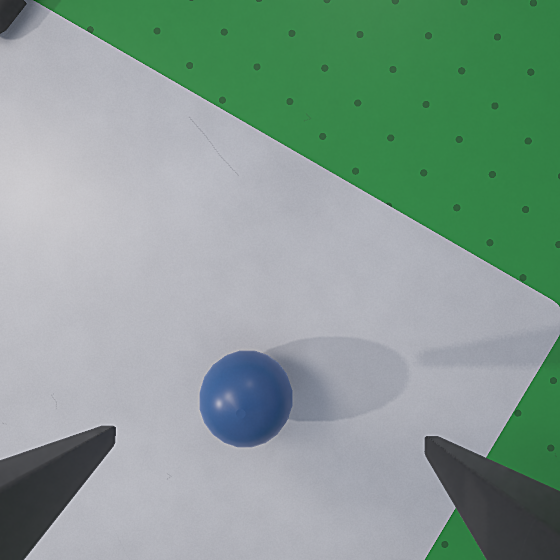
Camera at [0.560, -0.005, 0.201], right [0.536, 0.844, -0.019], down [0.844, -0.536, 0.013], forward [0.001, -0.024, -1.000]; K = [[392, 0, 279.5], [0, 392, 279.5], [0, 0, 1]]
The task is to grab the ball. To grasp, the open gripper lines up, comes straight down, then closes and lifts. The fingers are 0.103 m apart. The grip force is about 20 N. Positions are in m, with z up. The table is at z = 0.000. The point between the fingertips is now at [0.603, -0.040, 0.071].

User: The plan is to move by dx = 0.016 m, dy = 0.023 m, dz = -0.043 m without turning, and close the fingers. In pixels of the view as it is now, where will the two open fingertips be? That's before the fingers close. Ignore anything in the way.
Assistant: [220, 398] and [454, 405]

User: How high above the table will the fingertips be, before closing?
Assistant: 0.028 m

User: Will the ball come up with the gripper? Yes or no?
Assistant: No
